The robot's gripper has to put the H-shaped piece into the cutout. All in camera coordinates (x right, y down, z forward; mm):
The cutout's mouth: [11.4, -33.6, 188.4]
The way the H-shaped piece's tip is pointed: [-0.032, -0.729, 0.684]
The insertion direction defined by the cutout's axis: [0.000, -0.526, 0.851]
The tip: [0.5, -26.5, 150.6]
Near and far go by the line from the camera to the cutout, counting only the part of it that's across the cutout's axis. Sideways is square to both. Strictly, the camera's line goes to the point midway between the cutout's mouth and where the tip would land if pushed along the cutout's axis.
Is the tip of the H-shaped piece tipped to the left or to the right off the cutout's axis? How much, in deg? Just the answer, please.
left, 0.4°
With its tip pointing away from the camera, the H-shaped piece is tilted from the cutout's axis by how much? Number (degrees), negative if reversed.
-15.2
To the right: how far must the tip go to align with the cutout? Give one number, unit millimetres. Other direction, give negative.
10
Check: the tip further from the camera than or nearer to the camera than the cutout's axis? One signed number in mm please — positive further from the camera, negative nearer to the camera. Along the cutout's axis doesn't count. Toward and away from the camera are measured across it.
-15
